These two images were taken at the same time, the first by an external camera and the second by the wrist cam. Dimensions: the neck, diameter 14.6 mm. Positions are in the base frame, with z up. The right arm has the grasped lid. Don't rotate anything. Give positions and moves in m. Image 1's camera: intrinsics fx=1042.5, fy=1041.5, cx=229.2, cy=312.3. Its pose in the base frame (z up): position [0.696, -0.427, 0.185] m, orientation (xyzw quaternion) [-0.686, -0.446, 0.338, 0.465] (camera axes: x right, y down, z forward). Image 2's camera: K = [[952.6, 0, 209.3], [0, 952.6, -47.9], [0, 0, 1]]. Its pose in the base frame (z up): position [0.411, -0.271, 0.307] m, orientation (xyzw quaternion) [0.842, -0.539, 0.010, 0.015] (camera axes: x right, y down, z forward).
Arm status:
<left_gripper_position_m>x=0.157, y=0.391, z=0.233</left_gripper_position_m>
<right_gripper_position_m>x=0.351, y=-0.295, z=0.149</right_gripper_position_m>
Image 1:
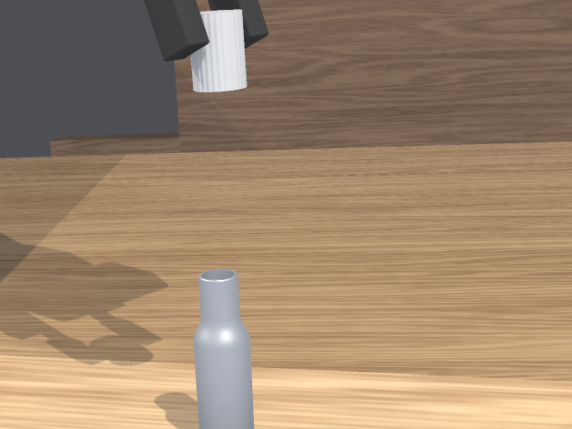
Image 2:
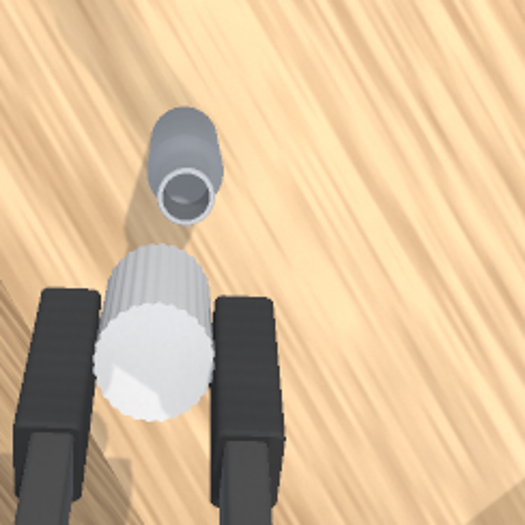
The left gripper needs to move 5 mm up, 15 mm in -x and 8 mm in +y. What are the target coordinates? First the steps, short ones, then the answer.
Now at x=0.157, y=0.391, z=0.233
Move by x=-0.015, y=0.008, z=0.005
x: 0.157 - 0.015 = 0.142
y: 0.391 + 0.008 = 0.399
z: 0.233 + 0.005 = 0.238
Answer: x=0.142, y=0.399, z=0.238
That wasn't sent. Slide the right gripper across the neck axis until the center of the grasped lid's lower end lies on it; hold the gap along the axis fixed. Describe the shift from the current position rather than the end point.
x=0.002, y=-0.005, z=0.000
